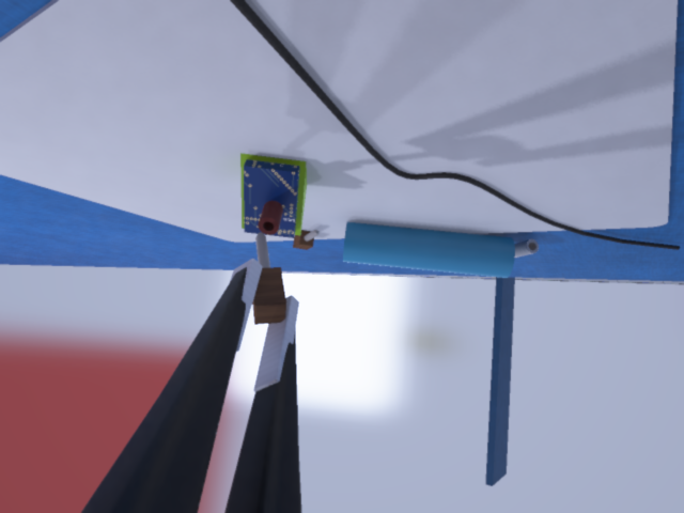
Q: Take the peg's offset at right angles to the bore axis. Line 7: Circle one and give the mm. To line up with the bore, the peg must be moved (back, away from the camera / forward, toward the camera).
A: Forward, toward the camera, 2.9 mm

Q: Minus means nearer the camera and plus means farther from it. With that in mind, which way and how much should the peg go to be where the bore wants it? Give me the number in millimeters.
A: -2.9 mm

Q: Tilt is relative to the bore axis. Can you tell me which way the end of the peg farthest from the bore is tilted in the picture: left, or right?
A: Right

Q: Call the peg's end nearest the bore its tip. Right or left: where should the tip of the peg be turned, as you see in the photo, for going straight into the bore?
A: right

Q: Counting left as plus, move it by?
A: -2.1 mm

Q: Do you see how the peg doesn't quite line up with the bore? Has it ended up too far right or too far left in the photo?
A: It's ended up too far left.

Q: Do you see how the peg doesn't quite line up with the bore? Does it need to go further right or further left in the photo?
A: It needs to go further right.
